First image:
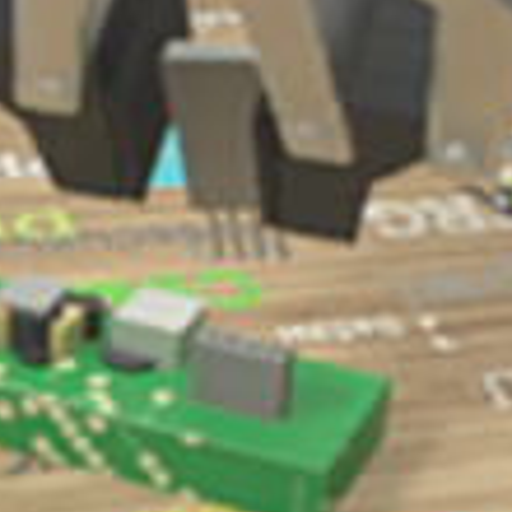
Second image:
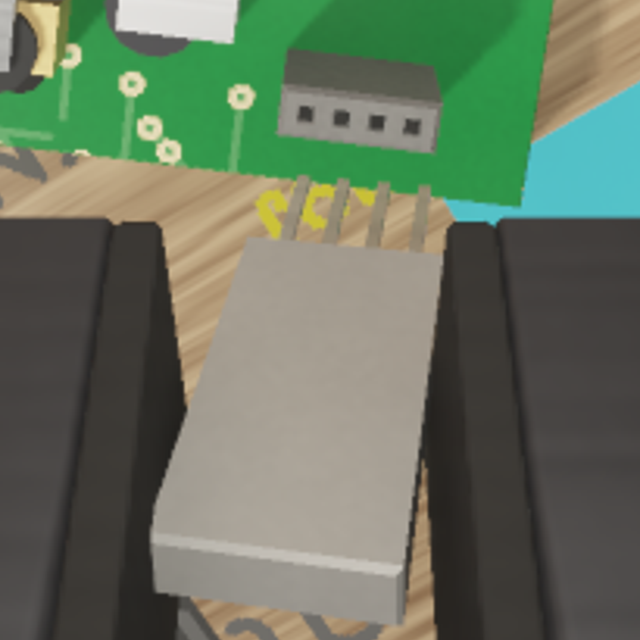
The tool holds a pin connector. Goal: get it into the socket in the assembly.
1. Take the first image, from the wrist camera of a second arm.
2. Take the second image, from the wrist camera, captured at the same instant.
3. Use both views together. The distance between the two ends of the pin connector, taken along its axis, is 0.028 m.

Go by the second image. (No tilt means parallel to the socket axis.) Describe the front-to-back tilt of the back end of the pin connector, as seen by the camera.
Leaning away from the camera
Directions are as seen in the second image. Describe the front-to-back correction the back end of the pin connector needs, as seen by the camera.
Leaning toward the camera
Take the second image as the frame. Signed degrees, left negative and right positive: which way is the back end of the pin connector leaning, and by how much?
-10°
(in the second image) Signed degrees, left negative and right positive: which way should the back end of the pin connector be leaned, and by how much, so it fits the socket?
+10°
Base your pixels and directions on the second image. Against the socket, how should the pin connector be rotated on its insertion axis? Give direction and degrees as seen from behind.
Clockwise 7°
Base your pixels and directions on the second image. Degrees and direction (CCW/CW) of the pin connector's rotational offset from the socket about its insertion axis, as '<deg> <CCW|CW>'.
7 CCW
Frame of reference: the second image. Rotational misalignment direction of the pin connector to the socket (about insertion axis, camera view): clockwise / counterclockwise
counterclockwise
